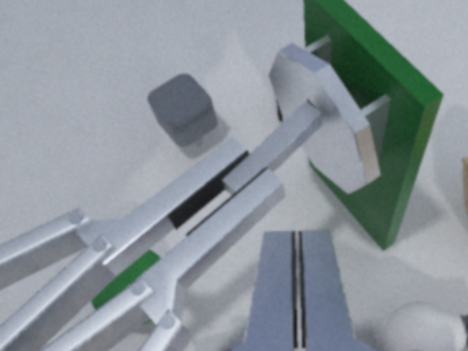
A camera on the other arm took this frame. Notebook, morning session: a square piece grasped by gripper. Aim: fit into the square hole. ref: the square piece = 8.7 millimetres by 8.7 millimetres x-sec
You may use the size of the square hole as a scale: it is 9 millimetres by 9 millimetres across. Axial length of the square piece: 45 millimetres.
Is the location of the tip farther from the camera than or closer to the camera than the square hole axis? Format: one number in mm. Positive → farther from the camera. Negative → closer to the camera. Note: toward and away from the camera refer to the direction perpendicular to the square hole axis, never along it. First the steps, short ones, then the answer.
Tip at (314, 113), square hole at (313, 111)
Gap along the axis ≈ 2.0 mm
Pushed straight in, it lands at (318, 110)
Its miss has a component of 4.1 px closer to the camera
Scale that way ≈ 0.87 px/mm
Offset = 4.1 / 0.87 = 4.7 mm
So: -4.7

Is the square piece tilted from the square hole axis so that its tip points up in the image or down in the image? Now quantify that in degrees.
11° up

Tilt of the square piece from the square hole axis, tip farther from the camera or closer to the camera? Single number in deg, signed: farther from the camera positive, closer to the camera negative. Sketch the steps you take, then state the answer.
If it were straight, the square piece would be seen about 70° from end-on
It's seen about 66° from end-on
Its rear end leans 70 - 66 = 4° closer to the camera, so its tip points farther from the camera
So: 4
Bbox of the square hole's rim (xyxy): [307, 97, 320, 125]
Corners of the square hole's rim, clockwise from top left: (307, 97), (320, 112), (320, 125), (307, 110)
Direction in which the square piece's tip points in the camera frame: [0.67, -0.68, 0.30]
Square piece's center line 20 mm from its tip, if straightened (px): (272, 139)
